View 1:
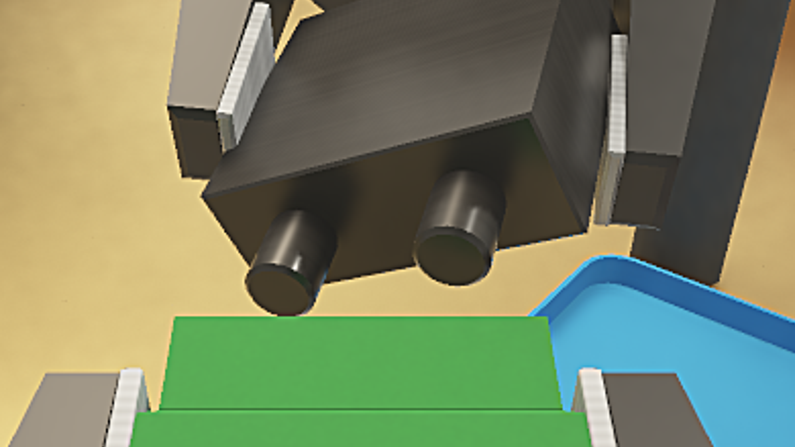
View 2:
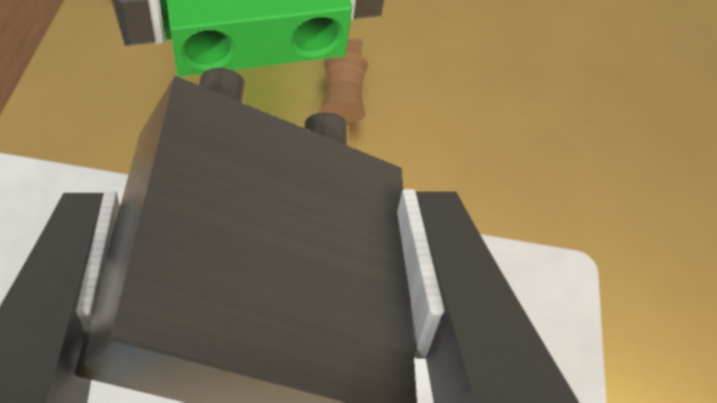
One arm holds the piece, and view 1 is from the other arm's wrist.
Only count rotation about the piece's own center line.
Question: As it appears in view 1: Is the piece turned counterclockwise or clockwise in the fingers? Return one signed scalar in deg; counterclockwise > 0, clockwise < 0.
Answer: 27
